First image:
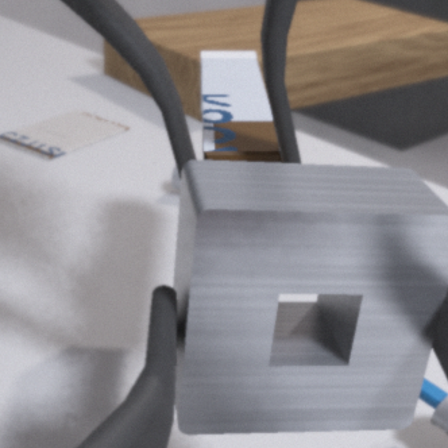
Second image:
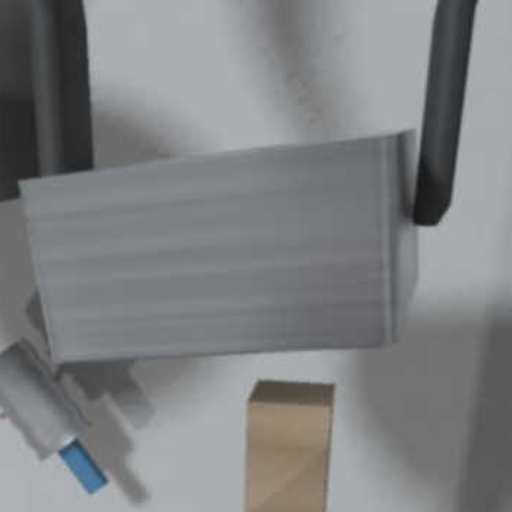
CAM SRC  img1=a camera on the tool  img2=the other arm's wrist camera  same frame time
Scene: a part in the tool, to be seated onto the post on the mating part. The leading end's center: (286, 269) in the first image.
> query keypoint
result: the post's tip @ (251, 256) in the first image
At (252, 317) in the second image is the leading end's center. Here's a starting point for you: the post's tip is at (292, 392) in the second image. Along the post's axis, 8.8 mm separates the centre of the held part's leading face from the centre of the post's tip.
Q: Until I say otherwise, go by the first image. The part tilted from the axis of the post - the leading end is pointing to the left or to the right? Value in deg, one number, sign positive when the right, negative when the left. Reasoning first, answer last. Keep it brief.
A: Leading end at (286, 269)
10 mm back along its center line: (302, 304)
If it were straight, that would be at (294, 305)
The difference has a component of 8.8 px to the right
At about 7.38 px/mm, that's 8.8 / 7.38 = 1.2 mm
Its tail end leans asin(1.2 / 10) = 7° that way, so its leading end points to the left
Answer: -7

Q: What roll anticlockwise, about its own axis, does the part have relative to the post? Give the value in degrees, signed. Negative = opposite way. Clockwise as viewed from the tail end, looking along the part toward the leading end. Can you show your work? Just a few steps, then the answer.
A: Across its leading end, its midline runs from (174, 267) to (393, 270)
Matched to the post, that would run from (173, 276) to (394, 262)
So it's rolled about 5° clockwise
Answer: -5

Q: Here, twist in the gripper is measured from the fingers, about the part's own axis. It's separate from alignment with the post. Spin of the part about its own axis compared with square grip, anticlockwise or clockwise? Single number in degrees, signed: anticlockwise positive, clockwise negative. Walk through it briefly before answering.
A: Across its leading end, its midline runs from (174, 267) to (393, 270)
Square in the fingers, that would run from (173, 276) to (394, 262)
So it's rolled about 5° clockwise
Answer: -5

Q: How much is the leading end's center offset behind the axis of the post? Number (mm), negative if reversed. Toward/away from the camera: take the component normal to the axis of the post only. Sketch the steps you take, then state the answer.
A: The first image: leading end at (286, 269), post at (251, 256)
The second image: leading end at (252, 317), post at (292, 392)
Let g be the gap along the axis, d the offset away from the first image's camera, and s the offset to the right in the first image
s ≈ 5.0 mm
In the first image it looks 2.6 mm out along the axis: 0.47 g + 0.88 d - 0.04 s = 2.6
In the second image it looks 7.9 mm out along the axis: 0.96 g + 0.28 d - 0.03 s = 7.9
Solving: g = 8.8 mm, d = -1.5 mm
Answer: -1.5
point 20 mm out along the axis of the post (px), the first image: (260, 325)
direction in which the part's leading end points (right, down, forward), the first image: [-0.15, -0.46, 0.87]
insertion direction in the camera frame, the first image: [-0.03, -0.47, 0.88]
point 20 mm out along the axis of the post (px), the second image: (302, 206)
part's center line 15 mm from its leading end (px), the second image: (239, 168)
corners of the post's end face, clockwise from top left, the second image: (257, 379), (335, 383), (331, 406), (246, 401)
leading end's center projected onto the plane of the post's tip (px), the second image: (250, 396)
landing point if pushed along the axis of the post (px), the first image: (280, 242)
